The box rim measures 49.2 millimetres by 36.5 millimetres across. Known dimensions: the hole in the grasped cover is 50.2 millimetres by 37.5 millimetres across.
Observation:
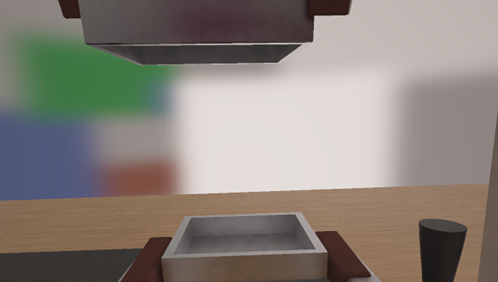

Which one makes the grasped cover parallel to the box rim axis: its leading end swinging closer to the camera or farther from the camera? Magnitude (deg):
closer, 3.9°
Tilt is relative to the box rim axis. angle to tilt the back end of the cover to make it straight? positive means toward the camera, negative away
-3.9°
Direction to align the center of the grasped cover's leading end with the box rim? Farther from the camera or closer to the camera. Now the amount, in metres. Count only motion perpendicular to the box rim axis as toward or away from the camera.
farther, 0.0010 m
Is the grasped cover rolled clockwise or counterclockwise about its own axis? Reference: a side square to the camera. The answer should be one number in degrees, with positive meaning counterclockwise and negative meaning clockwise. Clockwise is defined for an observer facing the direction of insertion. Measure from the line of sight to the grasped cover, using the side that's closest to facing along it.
-3.4
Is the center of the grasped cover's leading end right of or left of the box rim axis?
left
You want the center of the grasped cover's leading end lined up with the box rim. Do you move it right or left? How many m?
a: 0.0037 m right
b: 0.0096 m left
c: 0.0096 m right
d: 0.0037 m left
c
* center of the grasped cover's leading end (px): (207, 56)
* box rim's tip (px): (243, 231)
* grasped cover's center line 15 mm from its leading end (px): (204, 1)
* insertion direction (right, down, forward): [0.03, 0.98, 0.20]
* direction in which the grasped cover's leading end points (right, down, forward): [0.02, 0.96, 0.27]
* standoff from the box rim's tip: 0.0587 m
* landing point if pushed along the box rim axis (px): (217, 233)
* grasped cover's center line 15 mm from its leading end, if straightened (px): (204, 2)
